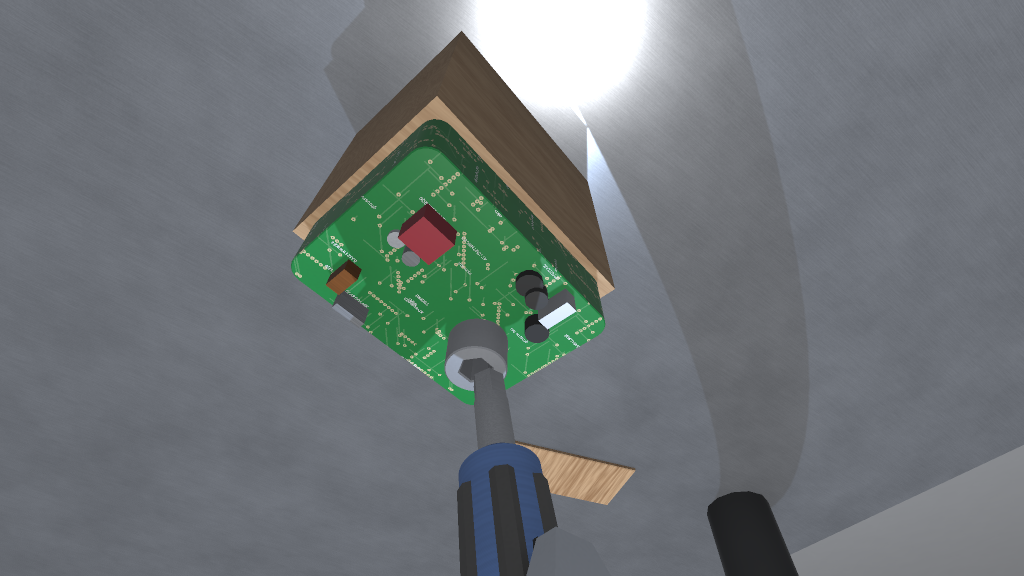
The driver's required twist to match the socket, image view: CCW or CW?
CW

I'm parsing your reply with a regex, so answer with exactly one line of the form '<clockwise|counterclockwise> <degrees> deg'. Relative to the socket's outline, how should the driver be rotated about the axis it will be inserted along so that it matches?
clockwise 14 deg

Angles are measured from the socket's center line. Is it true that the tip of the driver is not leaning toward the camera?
Yes

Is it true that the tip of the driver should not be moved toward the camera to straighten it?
No

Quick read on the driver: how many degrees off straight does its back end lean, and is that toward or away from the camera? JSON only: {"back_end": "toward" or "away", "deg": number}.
{"back_end": "toward", "deg": 6}

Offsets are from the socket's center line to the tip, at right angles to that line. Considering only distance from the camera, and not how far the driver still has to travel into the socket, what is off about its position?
It is too far from the camera

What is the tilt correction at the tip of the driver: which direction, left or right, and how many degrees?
Right, 7°

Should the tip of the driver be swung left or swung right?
It should be swung right.

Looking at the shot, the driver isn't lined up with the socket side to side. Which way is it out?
Right

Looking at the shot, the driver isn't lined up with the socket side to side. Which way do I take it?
Left
